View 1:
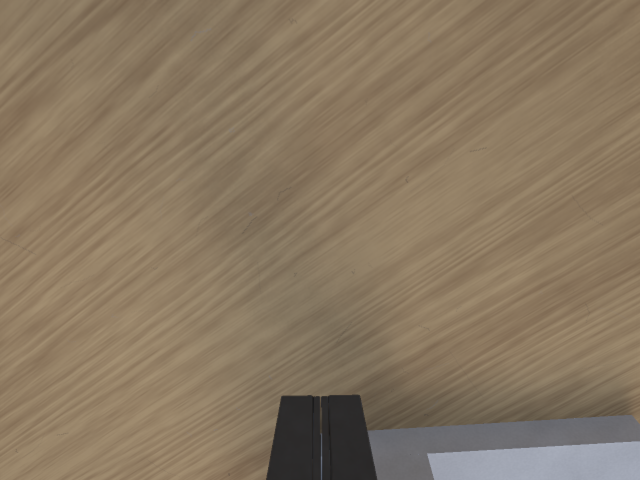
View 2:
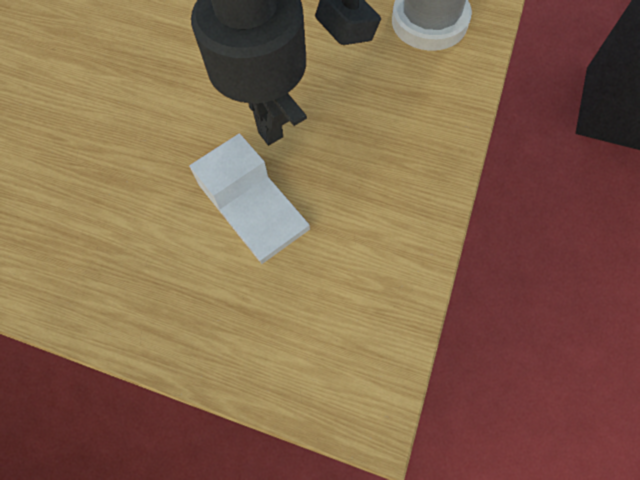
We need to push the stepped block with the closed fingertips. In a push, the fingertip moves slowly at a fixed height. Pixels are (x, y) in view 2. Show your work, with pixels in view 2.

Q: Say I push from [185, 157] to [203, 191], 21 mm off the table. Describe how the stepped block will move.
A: Center of mass: [240, 187]
Looking along the push, its line passes 34 mm right of the center of mass.
Pushing on the right turns it counterclockwise.
Answer: It slides, and turns counterclockwise by about 25° (seen from above).
